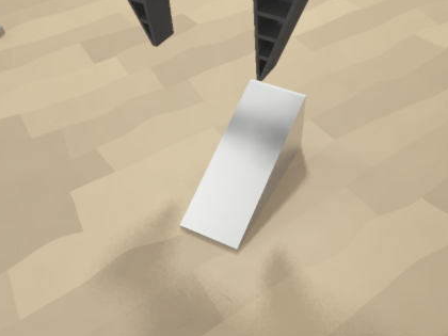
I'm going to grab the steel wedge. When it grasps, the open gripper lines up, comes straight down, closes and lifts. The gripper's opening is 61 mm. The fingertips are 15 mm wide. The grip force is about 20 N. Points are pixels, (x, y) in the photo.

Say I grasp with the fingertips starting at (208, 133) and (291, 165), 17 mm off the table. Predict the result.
It's held firmly, and lifts cleanly.
